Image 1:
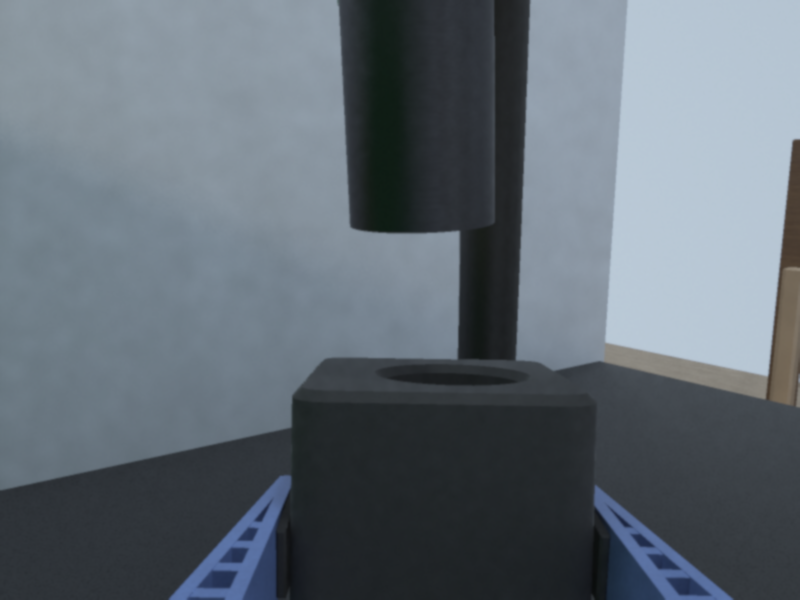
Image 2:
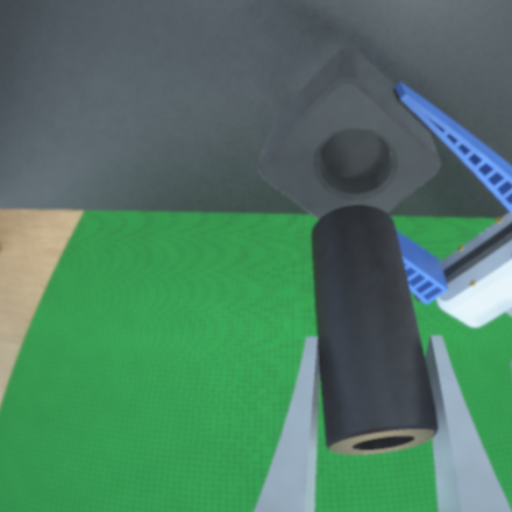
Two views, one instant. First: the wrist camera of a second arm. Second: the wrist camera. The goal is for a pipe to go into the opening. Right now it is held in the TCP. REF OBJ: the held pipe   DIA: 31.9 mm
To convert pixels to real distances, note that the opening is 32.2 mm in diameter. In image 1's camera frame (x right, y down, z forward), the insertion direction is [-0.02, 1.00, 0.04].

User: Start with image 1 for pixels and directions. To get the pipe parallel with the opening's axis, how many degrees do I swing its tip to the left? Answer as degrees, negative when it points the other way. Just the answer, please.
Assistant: 2
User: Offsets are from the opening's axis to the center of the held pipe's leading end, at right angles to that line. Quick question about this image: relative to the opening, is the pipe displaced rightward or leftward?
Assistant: It's displaced leftward.
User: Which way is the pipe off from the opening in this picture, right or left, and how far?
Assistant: Left, 7.6 mm
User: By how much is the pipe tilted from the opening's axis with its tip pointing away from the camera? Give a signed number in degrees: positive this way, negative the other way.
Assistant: 12
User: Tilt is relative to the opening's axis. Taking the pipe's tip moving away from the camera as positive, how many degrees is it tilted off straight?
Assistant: 12°
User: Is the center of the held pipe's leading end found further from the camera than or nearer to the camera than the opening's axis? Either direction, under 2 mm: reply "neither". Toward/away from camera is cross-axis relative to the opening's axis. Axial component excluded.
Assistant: nearer
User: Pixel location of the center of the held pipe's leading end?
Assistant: (421, 223)
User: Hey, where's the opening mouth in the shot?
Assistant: (452, 373)
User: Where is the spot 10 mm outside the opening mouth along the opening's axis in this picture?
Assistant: (453, 330)
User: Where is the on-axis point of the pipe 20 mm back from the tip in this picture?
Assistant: (419, 130)
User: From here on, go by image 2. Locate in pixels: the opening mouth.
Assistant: (355, 165)
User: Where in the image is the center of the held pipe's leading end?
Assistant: (353, 235)
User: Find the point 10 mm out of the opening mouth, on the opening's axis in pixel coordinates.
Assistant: (355, 177)
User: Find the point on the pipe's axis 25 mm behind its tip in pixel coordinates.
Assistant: (361, 291)
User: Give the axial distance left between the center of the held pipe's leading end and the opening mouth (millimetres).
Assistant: 34.2
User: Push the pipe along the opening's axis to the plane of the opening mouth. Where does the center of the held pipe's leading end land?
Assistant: (353, 185)
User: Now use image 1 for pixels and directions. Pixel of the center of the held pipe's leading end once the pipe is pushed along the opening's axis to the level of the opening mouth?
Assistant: (418, 377)
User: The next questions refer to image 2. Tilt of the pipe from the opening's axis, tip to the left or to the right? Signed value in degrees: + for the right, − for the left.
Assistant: -6
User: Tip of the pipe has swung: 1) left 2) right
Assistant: 1
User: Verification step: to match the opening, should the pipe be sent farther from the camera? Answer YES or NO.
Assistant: NO
